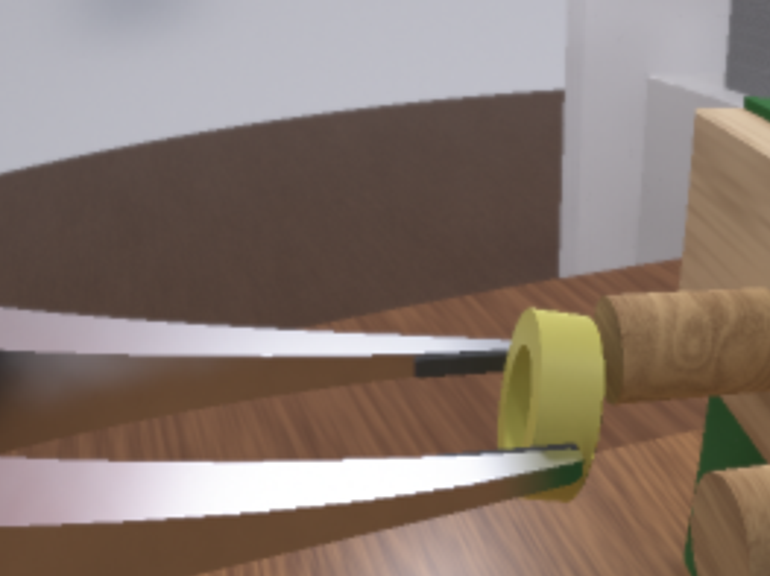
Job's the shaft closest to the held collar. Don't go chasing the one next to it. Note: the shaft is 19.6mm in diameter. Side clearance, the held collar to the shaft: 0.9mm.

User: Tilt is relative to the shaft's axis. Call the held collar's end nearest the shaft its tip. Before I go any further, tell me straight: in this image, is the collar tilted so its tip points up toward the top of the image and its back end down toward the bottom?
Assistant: No

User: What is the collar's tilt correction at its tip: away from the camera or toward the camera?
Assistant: The tip needs 3° toward the camera.

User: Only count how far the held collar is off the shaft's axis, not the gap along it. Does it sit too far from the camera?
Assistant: Yes.

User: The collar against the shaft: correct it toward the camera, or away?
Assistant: toward the camera

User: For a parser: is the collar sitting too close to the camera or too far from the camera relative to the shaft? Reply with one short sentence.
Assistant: It is too far from the camera.

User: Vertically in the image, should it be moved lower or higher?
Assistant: Higher

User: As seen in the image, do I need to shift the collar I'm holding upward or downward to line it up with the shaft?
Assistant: upward

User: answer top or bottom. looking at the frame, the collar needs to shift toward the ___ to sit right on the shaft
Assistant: top
